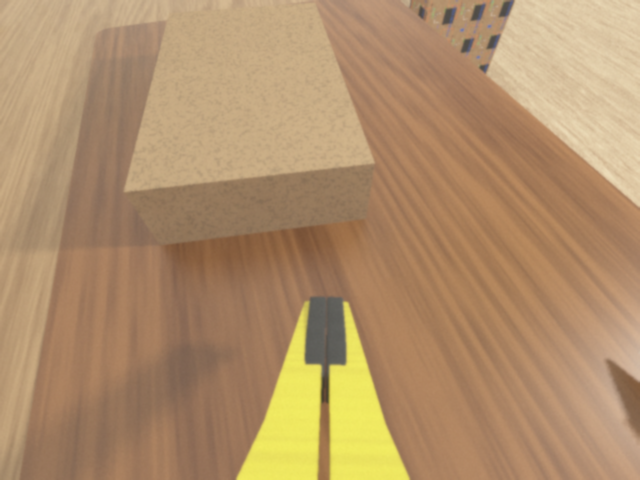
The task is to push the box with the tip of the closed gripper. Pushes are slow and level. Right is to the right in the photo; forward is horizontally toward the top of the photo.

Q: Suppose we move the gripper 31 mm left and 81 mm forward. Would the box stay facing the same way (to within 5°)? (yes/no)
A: yes

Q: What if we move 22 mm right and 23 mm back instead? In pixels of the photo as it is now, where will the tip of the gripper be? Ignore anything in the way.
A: [398, 376]

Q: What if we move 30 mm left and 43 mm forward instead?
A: [255, 214]

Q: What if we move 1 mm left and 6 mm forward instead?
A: [323, 292]
